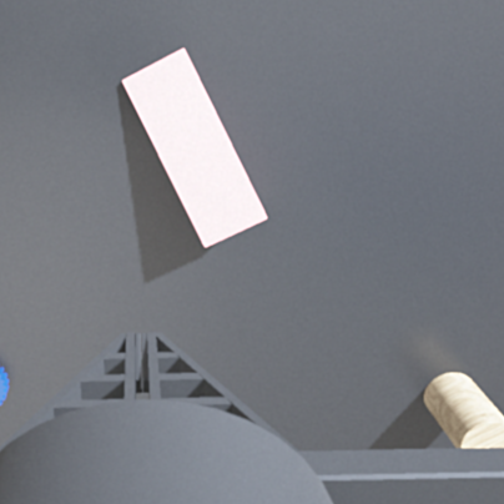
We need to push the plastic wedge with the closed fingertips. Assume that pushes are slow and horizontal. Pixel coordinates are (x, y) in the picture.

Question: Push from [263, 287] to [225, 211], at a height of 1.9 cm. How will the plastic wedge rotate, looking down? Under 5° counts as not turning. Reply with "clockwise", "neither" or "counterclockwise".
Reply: neither
